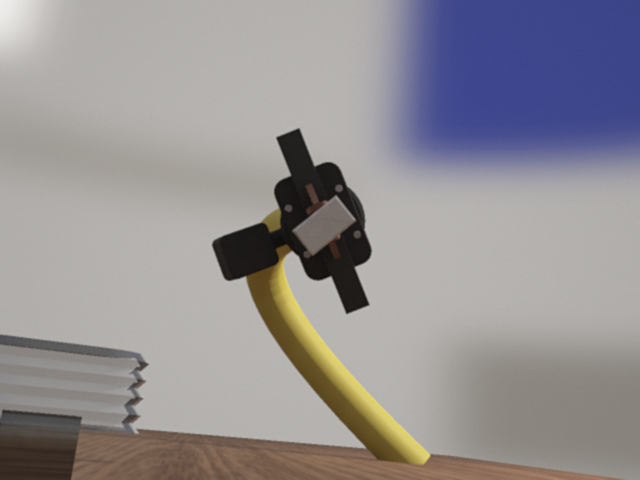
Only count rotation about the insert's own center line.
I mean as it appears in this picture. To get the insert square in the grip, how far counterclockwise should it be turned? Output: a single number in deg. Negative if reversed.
-17
